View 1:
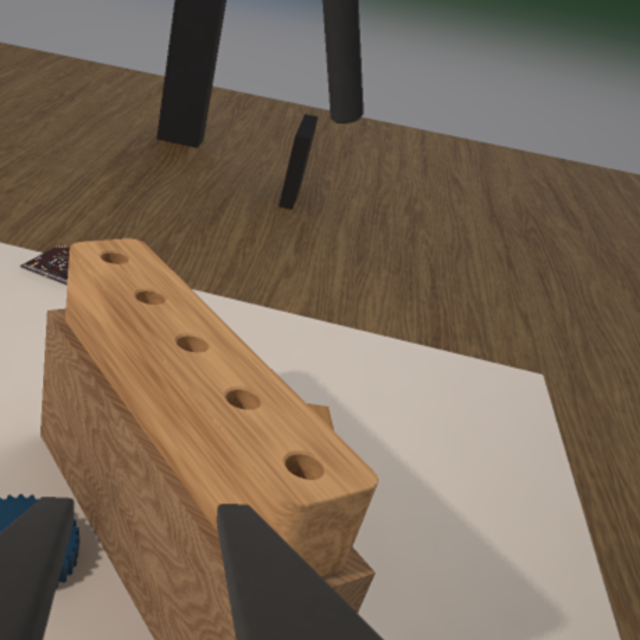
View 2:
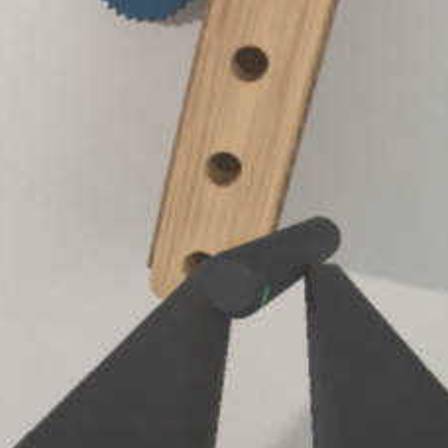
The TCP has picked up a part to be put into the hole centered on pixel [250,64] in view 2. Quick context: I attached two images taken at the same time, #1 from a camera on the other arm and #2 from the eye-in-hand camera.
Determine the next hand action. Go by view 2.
Tilt the part's back end 12° right and 14° toward the bottom of the picture, pivoting on its tip. Shift the part 19 mm left and 27 mm toward the top of the picture. Then guide it straight in.
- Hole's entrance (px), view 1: (193, 342)
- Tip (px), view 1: (347, 120)
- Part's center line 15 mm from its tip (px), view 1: (344, 67)
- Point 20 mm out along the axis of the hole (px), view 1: (202, 294)
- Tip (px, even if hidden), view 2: (320, 237)
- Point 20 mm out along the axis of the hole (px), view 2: (247, 73)
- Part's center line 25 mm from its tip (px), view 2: (298, 249)
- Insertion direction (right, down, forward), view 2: [0.00, -0.26, 0.97]
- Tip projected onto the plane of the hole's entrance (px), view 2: (308, 147)
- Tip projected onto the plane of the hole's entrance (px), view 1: (281, 364)
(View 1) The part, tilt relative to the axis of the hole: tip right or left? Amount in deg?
19° right
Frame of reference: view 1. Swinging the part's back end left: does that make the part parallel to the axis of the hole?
No
